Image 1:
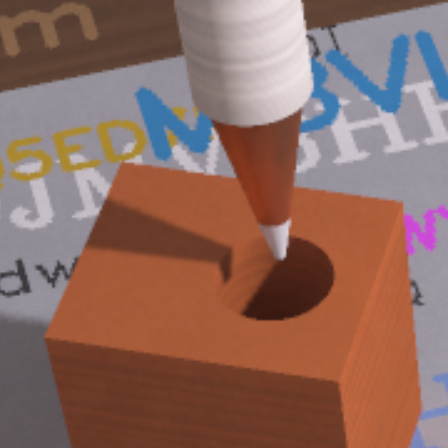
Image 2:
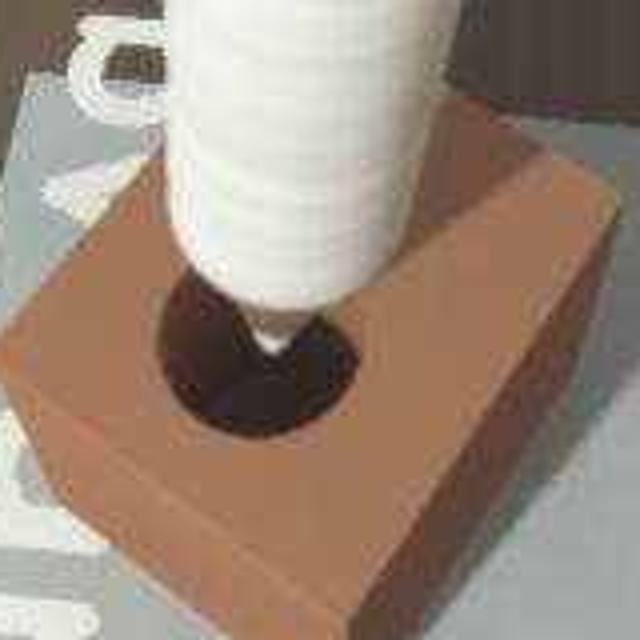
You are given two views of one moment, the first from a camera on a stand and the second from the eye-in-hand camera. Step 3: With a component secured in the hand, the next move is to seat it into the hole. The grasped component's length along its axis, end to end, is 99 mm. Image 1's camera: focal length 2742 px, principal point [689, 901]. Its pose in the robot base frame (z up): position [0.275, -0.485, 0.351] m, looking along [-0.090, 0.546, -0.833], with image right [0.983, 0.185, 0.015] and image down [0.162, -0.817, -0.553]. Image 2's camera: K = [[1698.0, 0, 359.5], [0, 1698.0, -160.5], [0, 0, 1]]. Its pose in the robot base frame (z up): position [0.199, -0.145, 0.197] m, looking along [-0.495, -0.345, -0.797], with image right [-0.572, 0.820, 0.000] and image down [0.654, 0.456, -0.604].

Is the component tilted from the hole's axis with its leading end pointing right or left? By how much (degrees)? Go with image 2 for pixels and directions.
5° left
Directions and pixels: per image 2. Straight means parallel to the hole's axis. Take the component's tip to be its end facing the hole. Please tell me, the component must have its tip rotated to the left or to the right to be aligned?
To the right.
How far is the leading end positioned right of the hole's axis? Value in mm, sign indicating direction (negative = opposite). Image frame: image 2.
+1
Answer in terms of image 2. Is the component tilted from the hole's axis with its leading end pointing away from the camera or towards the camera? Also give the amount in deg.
1° away
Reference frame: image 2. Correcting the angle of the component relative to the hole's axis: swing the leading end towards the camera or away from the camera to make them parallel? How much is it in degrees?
1° towards
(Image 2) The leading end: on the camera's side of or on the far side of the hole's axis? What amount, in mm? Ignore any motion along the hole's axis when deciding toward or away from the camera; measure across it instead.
2 mm to the camera's side
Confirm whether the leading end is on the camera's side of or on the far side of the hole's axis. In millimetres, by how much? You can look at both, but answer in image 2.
2 mm to the camera's side
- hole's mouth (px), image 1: [274, 277]
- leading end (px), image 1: [279, 255]
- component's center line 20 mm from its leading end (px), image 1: [262, 148]
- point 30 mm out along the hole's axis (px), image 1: [251, 125]
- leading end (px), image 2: [272, 341]
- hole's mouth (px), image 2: [260, 334]
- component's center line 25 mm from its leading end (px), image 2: [286, 224]
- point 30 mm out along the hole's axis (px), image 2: [242, 188]
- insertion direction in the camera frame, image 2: [0.00, 0.60, 0.80]
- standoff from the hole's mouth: 3 mm
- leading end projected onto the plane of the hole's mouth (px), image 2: [274, 353]
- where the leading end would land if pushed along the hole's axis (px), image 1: [281, 269]
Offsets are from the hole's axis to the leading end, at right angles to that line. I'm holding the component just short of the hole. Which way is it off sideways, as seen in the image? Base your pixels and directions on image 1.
Right.
